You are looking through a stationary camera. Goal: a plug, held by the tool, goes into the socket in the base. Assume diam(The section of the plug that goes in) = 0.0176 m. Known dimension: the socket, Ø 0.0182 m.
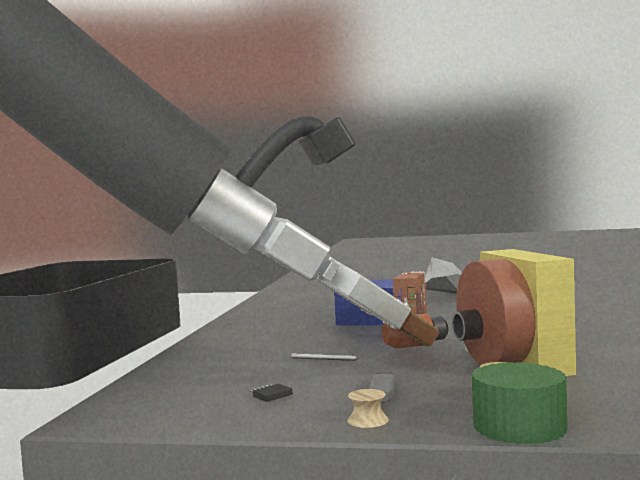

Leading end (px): (444, 327)
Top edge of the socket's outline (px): (456, 314)
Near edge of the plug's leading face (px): (448, 327)
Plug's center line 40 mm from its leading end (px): (394, 332)
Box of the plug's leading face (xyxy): [441, 319, 448, 335]
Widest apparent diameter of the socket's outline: 24 px
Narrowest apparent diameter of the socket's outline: 10 px
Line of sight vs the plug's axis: 67°
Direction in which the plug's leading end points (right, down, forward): [0.97, -0.07, 0.23]
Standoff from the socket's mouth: 11.0 mm
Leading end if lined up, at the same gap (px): (444, 327)
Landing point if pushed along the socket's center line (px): (458, 326)
